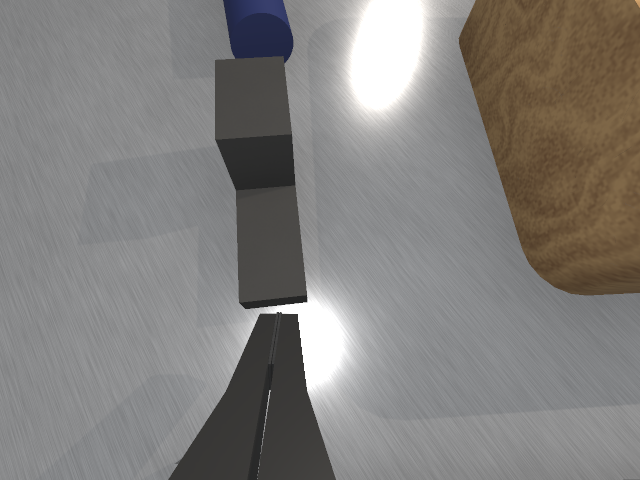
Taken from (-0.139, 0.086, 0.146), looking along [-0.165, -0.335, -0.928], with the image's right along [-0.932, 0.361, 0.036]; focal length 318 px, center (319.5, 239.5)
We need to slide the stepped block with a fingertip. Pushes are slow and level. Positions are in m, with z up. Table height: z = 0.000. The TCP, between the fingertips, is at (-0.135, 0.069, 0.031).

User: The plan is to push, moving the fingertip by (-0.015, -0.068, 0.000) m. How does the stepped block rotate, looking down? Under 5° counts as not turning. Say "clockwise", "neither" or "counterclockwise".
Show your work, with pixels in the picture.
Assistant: The push goes from (279, 323) to (262, 158).
In the picture, it goes mostly up.
The center of mass is at (263, 169). Projected to the push's height, it's at (260, 154).
The push's line passes through the center of mass.
Pushing up, through the center of mass, slides it with almost no turn.
Answer: neither
